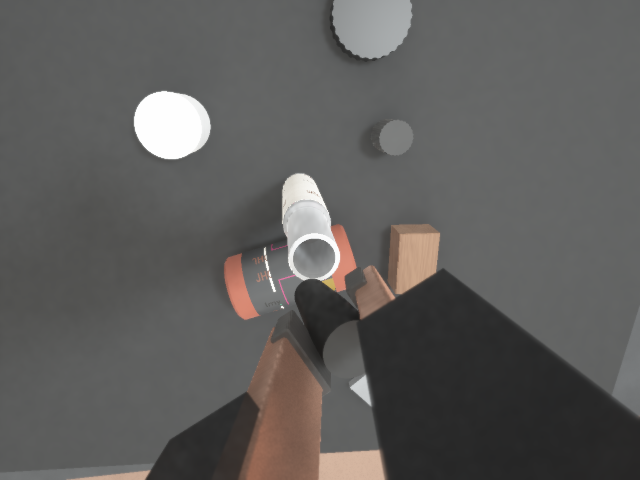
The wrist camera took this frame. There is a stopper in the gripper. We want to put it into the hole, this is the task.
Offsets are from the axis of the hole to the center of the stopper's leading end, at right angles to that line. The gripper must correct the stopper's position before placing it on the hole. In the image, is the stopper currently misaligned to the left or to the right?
To the left

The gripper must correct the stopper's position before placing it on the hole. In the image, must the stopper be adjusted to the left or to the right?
To the right

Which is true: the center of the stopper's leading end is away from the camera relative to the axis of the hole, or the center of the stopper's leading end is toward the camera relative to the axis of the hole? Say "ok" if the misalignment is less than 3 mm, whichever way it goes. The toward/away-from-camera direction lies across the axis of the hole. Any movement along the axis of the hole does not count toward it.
away

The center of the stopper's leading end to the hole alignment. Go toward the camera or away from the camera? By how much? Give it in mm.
toward, 9.6 mm

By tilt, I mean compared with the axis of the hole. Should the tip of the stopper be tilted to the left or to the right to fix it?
The tip should be tilted to the right.

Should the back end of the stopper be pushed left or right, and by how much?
Left, 13°

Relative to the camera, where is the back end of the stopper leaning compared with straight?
Toward the camera

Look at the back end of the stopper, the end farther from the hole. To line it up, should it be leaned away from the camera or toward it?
Away

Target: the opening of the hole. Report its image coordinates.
[314, 258]

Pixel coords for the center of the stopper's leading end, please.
[310, 294]

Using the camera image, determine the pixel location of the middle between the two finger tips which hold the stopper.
[337, 320]

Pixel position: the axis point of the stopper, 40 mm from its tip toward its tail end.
[350, 346]

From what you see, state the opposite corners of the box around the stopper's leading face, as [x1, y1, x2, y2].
[294, 278, 327, 310]

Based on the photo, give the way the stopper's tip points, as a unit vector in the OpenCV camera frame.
[-0.30, -0.21, 0.93]

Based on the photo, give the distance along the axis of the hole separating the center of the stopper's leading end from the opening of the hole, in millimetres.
11.1 mm

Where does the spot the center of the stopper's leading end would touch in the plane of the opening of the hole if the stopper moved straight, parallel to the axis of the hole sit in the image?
[308, 282]

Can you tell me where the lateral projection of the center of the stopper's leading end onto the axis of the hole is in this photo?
[316, 269]

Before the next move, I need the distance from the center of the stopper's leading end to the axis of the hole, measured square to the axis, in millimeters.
10.3 mm
